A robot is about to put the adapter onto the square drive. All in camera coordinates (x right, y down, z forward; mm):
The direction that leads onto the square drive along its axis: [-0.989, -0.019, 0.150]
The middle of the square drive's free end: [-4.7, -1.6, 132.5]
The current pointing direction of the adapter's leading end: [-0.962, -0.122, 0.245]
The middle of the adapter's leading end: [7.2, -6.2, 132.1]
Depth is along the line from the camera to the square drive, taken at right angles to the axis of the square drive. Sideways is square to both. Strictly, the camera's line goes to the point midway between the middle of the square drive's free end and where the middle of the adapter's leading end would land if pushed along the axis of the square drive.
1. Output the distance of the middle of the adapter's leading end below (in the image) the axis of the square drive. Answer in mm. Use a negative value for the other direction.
-5

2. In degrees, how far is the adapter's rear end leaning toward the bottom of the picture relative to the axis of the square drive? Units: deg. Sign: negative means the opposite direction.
5.7

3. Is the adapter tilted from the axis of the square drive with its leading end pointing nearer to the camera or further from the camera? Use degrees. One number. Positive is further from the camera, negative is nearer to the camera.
5.8

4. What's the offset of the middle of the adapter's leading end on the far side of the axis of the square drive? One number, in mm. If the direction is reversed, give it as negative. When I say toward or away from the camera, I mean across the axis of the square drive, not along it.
2
